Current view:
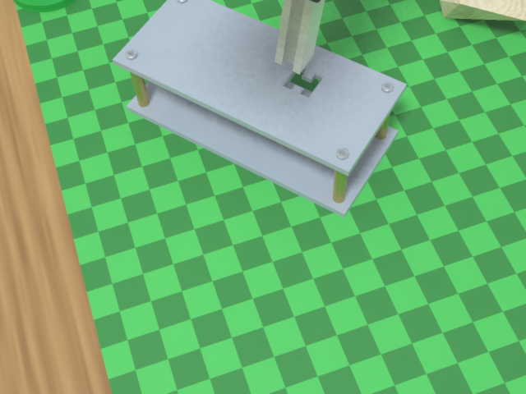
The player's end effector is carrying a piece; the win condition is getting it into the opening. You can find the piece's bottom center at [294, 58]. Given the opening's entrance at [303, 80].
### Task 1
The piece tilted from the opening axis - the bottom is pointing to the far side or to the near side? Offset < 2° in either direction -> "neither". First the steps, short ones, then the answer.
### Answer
If it were straight, the piece would be seen about 41° from end-on
It's seen about 38° from end-on
Its top leans 41 - 38 = 3° to the near side, so its bottom points to the far side
Answer: Far side
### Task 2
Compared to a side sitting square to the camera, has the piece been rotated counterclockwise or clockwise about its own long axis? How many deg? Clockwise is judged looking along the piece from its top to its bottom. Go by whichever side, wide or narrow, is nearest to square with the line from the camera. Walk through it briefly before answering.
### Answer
Across its bottom, its midline runs from [281, 52] to [306, 64]
Square to the camera, that would run from [280, 56] to [308, 60]
So it's rolled about 22° clockwise
Answer: Clockwise, 22°
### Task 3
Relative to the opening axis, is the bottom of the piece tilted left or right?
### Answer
Left
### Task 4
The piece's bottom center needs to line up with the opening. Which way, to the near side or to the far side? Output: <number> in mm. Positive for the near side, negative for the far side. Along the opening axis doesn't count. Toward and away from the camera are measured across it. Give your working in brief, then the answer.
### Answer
Bottom at [294, 58], opening at [303, 80]
Gap along the axis ≈ 12.7 mm
Pushed straight in, it lands at [294, 80]
Its miss has a component of 0.5 px to the far side
Scale that way ≈ 2.0 px/mm
Offset = 0.5 / 2.0 = 0.2 mm
Answer: 0.2
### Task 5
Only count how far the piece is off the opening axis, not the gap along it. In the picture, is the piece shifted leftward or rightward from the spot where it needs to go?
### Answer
It's shifted leftward.
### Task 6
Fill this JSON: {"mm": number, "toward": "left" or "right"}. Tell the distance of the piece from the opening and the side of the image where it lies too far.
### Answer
{"mm": 3.5, "toward": "left"}
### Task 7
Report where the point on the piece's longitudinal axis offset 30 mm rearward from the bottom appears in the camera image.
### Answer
[303, 4]
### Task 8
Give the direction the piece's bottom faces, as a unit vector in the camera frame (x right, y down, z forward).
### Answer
[-0.08, 0.46, 0.88]
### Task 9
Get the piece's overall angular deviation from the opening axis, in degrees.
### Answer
8°
